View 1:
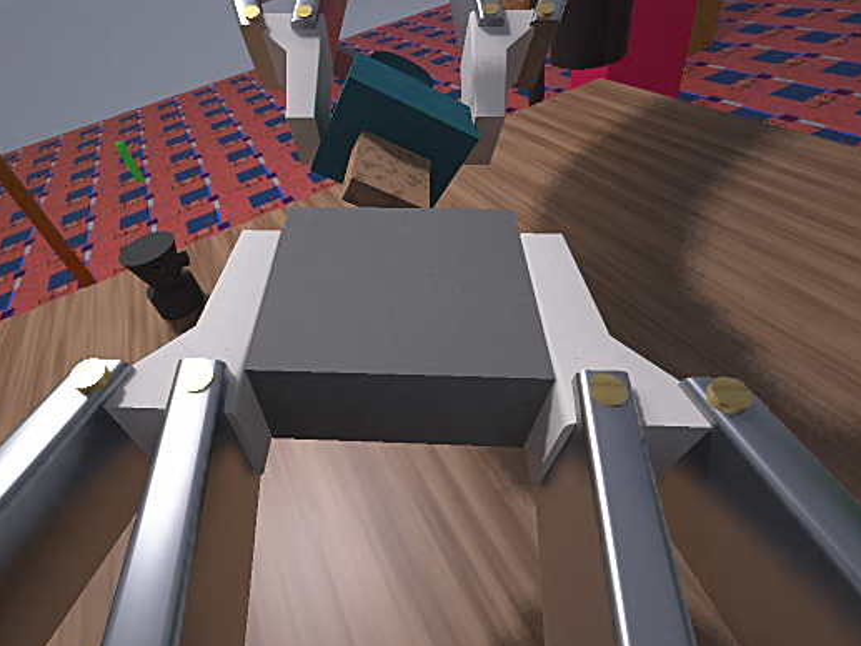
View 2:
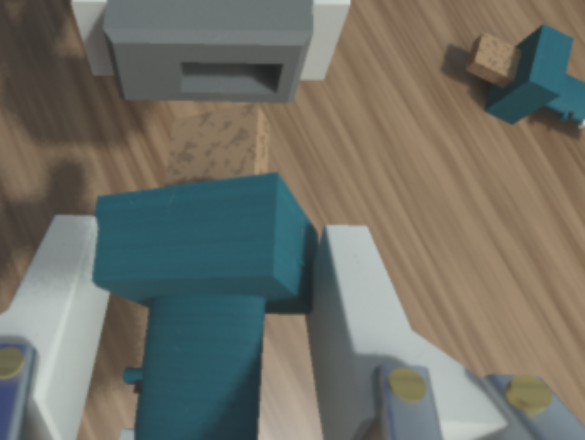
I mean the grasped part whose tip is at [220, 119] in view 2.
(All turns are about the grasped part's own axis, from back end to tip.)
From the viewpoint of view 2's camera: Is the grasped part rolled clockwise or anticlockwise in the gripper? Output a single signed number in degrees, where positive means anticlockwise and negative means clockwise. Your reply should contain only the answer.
26

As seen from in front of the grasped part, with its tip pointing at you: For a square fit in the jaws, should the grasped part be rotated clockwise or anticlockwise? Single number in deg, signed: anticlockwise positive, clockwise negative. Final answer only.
26

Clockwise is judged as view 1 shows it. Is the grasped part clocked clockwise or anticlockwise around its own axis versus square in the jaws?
Clockwise
